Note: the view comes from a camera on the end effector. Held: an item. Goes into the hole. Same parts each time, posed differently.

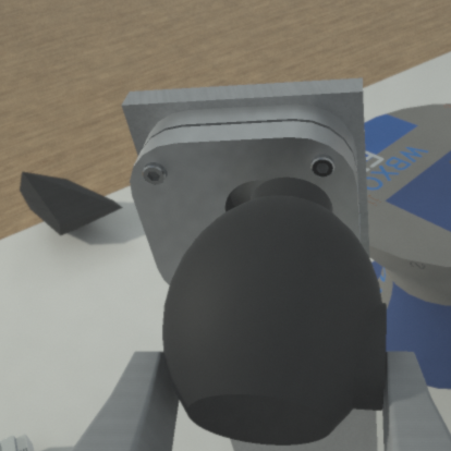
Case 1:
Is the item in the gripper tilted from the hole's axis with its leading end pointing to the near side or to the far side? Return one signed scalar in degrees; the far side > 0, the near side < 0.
-14
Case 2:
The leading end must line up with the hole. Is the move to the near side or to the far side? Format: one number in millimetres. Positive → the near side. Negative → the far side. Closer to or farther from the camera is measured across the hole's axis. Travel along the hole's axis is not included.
-9.8
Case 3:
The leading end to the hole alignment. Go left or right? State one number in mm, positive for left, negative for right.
+4.5
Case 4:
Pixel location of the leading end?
(291, 203)
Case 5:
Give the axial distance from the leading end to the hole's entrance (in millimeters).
9.1 mm

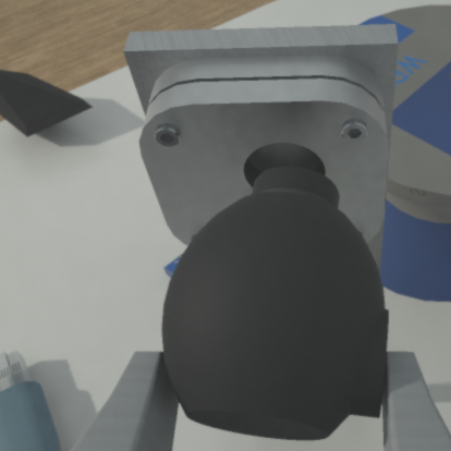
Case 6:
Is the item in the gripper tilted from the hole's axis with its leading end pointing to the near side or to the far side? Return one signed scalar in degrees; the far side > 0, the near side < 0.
-12
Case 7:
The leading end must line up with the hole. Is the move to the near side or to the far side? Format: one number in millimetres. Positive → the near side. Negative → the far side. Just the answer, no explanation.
-5.4
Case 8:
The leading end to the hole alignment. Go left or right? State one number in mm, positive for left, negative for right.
+2.1
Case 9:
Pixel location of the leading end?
(297, 189)
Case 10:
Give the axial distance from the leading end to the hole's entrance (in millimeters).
8.4 mm
